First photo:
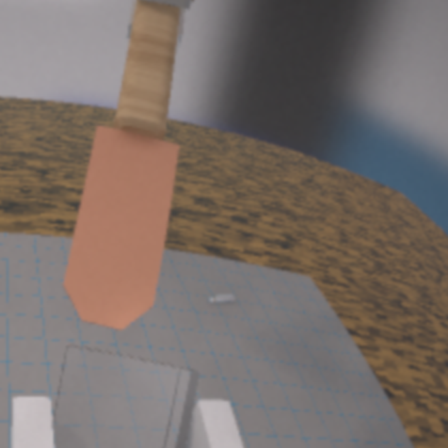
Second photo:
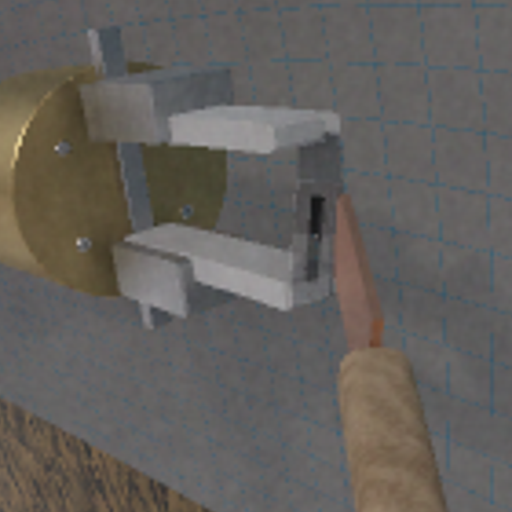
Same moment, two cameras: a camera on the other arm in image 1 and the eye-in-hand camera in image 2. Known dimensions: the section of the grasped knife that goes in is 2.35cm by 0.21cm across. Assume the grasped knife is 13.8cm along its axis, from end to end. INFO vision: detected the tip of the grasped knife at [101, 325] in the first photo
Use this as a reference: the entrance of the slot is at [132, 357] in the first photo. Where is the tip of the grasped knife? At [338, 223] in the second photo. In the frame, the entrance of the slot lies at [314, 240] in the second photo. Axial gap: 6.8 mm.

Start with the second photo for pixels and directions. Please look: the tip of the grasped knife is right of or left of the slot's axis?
right

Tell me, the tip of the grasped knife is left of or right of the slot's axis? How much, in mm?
6 mm right
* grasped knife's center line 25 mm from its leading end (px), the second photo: [351, 278]
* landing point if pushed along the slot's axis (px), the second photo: [337, 211]
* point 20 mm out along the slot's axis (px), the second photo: [314, 280]
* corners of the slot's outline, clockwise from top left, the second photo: [311, 195], [324, 196], [317, 283], [305, 282]
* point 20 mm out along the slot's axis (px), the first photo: [145, 278]

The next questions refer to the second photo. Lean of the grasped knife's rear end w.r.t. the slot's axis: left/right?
right

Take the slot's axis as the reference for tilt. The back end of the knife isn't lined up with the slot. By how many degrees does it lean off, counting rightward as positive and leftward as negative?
+6°

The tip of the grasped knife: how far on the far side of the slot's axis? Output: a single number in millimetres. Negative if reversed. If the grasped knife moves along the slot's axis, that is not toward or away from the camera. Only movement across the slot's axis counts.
-8

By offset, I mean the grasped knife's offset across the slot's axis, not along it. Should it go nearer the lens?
No

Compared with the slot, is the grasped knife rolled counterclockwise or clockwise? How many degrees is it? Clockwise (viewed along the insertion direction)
3° counterclockwise

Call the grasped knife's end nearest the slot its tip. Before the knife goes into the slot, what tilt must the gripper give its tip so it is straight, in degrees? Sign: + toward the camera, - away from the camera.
-3°
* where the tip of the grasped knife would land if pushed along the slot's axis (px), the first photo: [97, 351]

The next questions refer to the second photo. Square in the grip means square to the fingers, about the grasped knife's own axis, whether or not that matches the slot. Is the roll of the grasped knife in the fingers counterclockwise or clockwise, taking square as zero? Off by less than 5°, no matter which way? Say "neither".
neither
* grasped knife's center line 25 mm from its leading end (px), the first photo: [119, 235]

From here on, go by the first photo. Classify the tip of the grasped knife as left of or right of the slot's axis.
left

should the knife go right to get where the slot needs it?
yes
